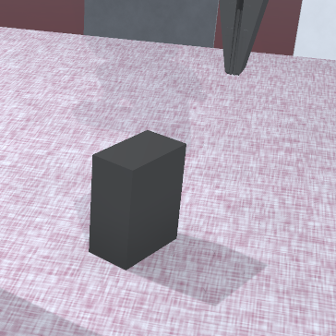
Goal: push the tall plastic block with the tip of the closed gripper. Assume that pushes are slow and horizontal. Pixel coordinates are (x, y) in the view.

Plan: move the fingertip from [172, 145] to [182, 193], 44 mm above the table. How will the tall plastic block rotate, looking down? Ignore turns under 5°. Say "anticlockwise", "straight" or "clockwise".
clockwise
